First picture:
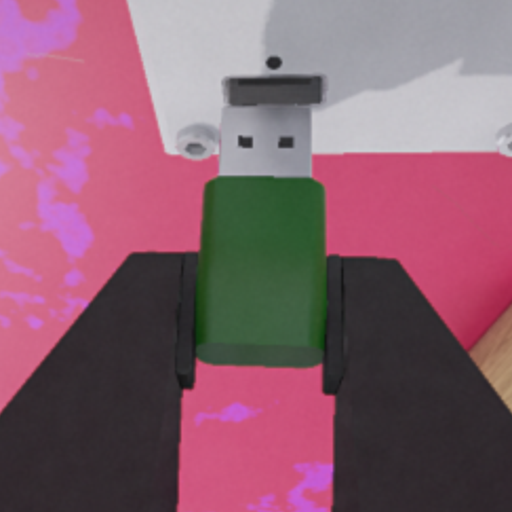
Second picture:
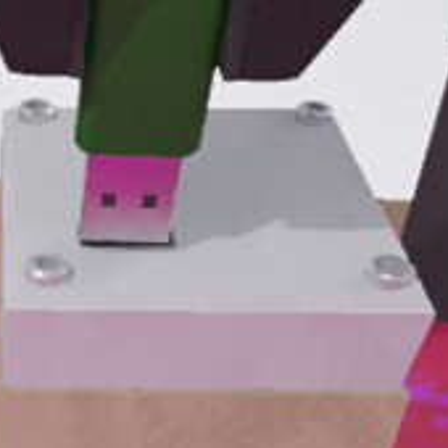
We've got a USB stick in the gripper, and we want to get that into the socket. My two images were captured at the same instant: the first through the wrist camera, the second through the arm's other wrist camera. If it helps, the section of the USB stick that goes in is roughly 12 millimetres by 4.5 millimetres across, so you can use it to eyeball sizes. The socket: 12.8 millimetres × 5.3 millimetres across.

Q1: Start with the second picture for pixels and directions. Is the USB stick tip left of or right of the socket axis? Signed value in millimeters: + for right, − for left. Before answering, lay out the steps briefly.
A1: Tip at (122, 233), socket at (126, 236)
Gap along the axis ≈ 2.0 mm
Pushed straight in, it lands at (120, 247)
Its miss has a component of 4.3 px left
Scale that way ≈ 7.23 px/mm
Offset = 4.3 / 7.23 = 0.6 mm
Answer: -0.6
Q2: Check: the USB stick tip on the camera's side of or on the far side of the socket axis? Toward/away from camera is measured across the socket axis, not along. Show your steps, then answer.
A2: The second picture: tip at (122, 233), socket at (126, 236)
The first picture: tip at (266, 117), socket at (274, 91)
Let g be the gap along the axis, d the offset away from the second picture's camera, and s the offset to the right in the second picture
s ≈ -0.6 mm
In the second picture it looks 0.3 mm out along the axis: 0.88 g + 0.48 d = 0.3
In the first picture it looks 3.3 mm out along the axis: 0.76 g - 0.64 d + 0.09 s = 3.3
Solving: g = 1.9 mm, d = -2.9 mm
Answer: camera's side
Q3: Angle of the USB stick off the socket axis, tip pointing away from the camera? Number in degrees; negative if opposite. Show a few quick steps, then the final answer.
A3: Tip at (122, 233)
20 mm back along its center line: (146, 71)
If it were straight, that would be at (146, 71)
The difference has a component of 0.0 px towards the camera
At about 3.59 px/mm, that's 0.0 / 3.59 = 0.0 mm
Its rear end leans asin(0.0 / 20) = 0° that way
Answer: 0
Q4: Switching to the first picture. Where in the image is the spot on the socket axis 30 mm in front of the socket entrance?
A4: (269, 298)
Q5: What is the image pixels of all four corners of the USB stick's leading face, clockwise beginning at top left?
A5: (221, 105), (312, 106), (309, 128), (222, 127)
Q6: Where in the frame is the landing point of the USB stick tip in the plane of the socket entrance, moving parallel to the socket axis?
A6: (266, 105)
